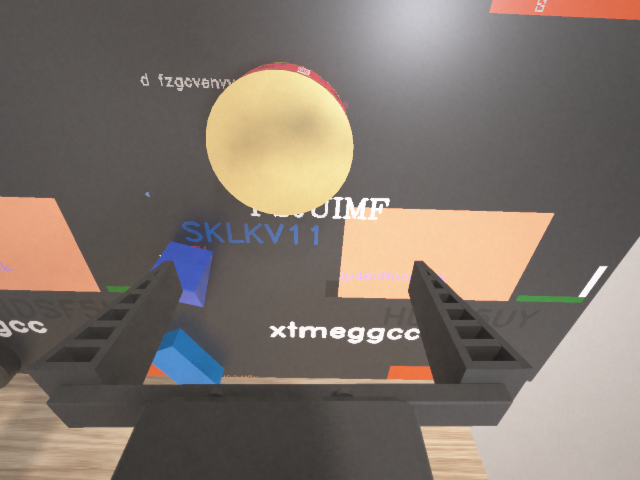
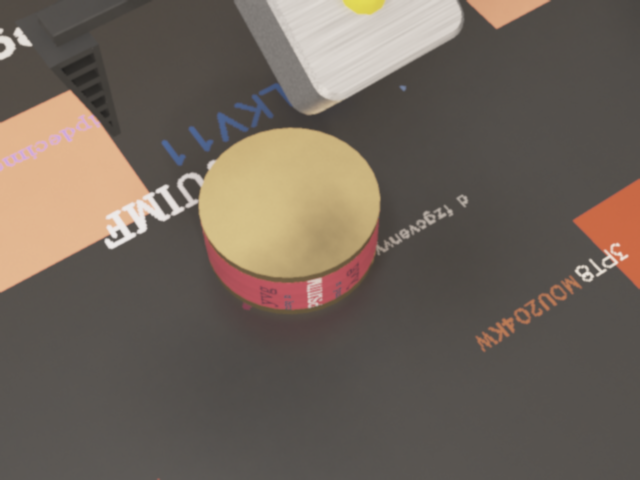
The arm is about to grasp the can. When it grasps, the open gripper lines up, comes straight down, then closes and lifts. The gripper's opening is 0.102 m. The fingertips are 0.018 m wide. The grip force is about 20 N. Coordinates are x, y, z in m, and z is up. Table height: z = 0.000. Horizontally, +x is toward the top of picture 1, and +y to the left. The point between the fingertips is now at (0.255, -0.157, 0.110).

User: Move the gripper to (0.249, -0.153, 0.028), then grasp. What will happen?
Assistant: It slips out as the fingers close.

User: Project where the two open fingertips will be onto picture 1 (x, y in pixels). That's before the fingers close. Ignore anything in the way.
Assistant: (218, 200) and (372, 200)

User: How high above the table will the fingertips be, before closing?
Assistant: 0.028 m

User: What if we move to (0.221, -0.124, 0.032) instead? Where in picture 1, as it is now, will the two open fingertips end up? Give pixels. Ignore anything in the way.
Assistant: (184, 239) and (329, 239)

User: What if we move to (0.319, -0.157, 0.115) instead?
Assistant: (119, 130) and (448, 131)

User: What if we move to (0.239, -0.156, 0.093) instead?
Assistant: (196, 277) and (396, 277)

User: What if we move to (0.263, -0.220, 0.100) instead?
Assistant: (321, 247) and (546, 247)

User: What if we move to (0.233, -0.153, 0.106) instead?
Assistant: (184, 304) and (393, 303)

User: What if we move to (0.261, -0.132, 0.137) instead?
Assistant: (74, 312) and (360, 311)

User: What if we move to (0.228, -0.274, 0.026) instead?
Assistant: (395, 225) and (539, 226)
